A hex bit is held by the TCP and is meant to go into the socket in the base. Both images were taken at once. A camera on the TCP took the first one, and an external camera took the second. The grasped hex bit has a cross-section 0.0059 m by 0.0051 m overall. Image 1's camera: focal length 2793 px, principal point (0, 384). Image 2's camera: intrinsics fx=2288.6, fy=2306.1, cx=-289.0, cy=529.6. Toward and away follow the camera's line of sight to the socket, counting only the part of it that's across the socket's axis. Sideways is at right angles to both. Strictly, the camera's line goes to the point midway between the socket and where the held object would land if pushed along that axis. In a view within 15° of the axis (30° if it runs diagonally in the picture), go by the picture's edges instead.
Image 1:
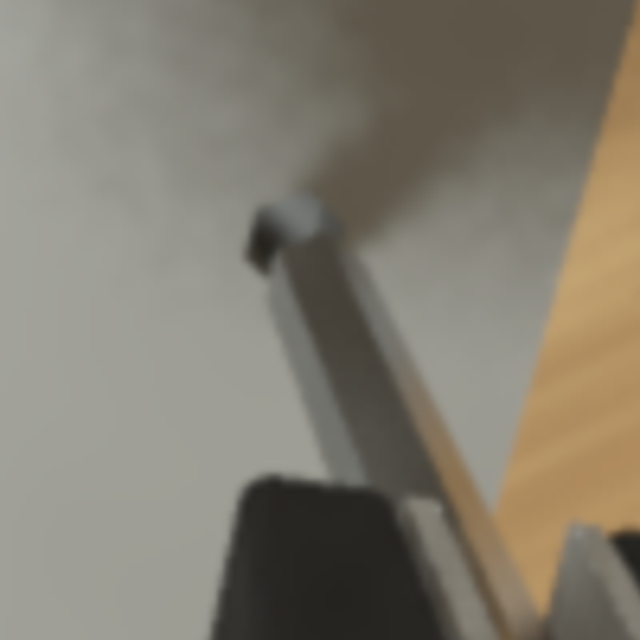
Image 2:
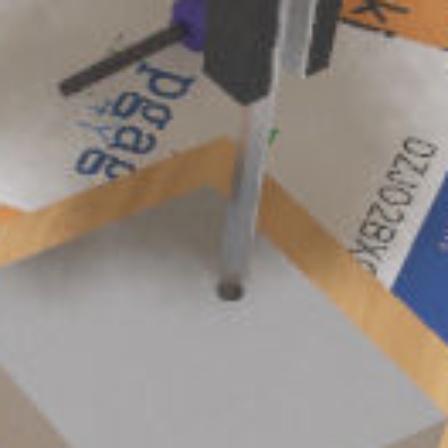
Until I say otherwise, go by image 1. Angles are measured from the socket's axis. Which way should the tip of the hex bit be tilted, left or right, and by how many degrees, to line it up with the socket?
Left, 2 degrees

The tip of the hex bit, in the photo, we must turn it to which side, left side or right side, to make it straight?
left

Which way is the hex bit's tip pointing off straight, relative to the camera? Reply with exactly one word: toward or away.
away

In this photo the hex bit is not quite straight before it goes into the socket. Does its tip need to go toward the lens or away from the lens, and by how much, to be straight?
Toward the lens, 3°

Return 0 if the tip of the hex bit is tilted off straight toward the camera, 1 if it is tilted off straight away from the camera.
1
